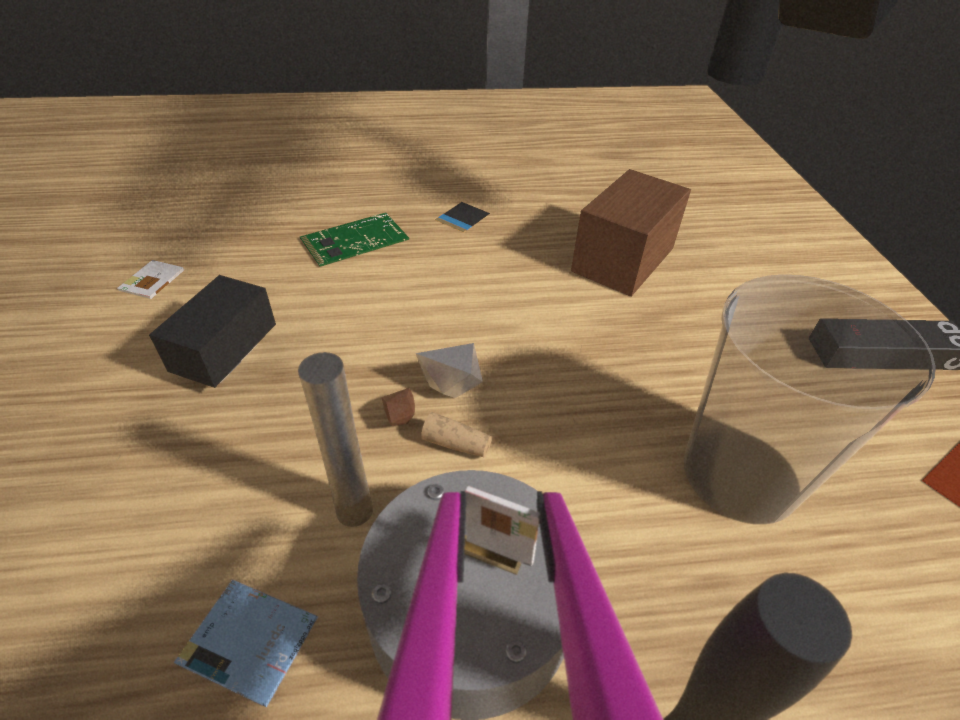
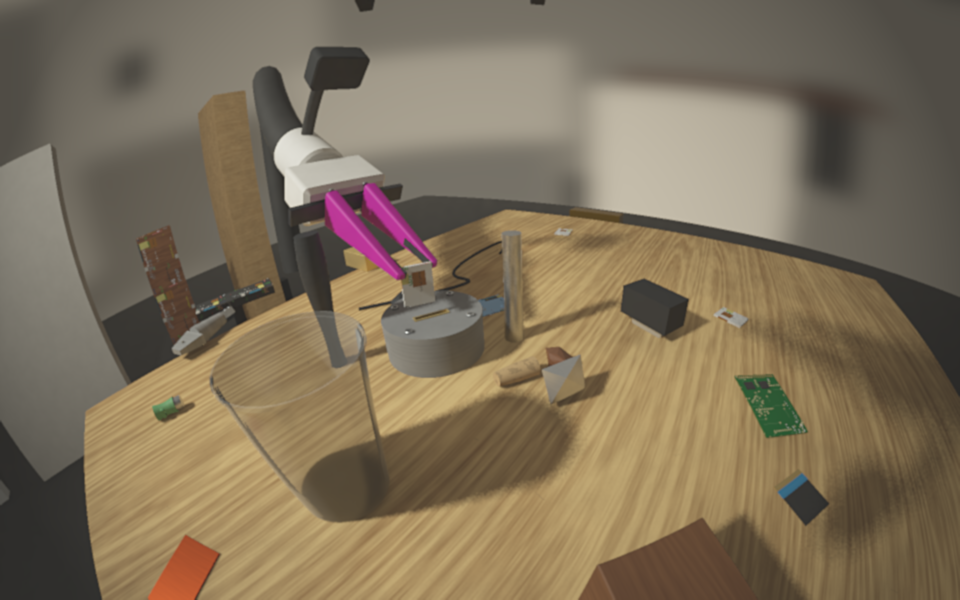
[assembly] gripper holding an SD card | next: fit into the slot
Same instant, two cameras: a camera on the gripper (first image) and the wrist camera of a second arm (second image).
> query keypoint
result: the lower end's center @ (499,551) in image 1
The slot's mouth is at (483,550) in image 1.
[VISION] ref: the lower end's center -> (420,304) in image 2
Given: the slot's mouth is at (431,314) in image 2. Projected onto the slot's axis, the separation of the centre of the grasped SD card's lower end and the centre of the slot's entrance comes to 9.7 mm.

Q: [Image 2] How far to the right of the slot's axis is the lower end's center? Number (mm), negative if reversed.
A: -7.3
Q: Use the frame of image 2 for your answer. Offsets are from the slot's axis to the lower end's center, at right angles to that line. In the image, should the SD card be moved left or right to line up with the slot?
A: Right
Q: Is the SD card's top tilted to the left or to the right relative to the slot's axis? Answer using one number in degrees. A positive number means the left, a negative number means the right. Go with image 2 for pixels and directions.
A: -1
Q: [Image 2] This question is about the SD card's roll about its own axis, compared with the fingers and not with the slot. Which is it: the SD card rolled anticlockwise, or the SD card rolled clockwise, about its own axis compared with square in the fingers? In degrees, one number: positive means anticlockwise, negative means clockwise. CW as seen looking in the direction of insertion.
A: -23
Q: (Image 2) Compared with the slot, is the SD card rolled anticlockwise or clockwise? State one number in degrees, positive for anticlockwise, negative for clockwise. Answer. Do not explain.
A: -1
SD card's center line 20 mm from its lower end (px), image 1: (501,521)
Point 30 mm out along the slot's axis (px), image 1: (485,507)
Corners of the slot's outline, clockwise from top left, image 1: (452,533), (518,559), (514,569), (448,542)
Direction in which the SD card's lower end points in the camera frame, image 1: [0.00, 0.71, 0.71]
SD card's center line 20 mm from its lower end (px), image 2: (417,279)
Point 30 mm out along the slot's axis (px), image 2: (426,278)
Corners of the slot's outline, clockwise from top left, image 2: (414,317), (445,309), (447,311), (415,319)
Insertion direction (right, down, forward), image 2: [0.06, 0.90, 0.44]
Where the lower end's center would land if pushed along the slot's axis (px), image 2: (421,315)
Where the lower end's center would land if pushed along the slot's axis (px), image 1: (498,564)
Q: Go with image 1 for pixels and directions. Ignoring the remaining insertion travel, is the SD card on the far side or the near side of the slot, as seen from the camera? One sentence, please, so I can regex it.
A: It is on the near side.
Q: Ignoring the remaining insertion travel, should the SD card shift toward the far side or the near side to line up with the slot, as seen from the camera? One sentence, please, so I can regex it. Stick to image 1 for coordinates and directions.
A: It should shift toward the far side.
